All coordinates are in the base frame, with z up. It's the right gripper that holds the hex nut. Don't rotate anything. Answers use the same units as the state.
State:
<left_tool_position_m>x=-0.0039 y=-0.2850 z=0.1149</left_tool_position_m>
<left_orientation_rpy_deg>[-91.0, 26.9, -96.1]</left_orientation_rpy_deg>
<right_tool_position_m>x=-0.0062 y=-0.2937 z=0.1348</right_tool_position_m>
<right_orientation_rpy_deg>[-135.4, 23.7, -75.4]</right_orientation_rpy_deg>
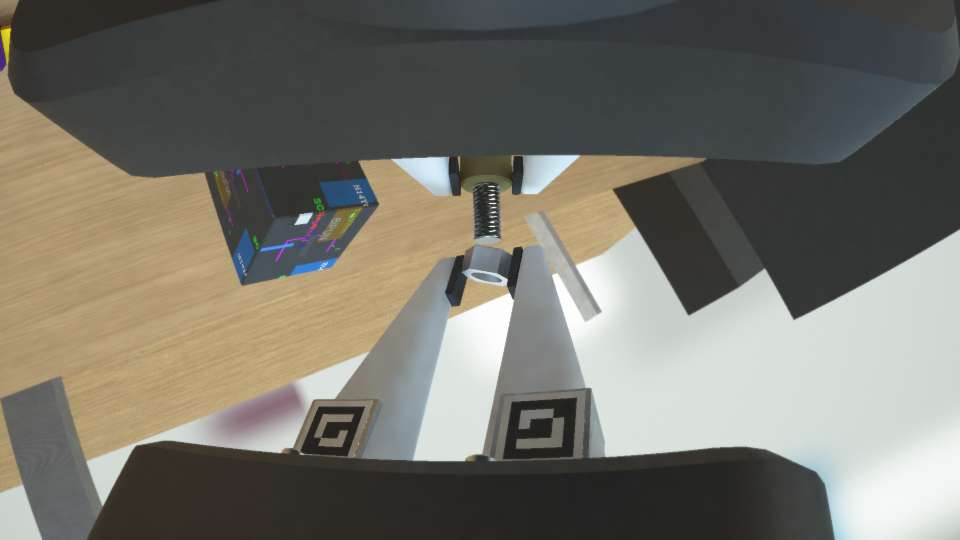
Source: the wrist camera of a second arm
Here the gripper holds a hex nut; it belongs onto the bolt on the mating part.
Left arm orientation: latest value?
[-91.0, 26.9, -96.1]

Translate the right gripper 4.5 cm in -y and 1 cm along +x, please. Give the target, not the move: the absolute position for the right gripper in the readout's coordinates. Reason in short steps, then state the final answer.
Now at x=-0.0062 y=-0.2937 z=0.1348
Move by x=0.0100 y=-0.0450 z=0.0000
x: -0.0062 + 0.0100 = 0.0038
y: -0.2937 - 0.0450 = -0.3387
z: 0.1348 + 0.0000 = 0.1348
Answer: x=0.0038 y=-0.3387 z=0.1348
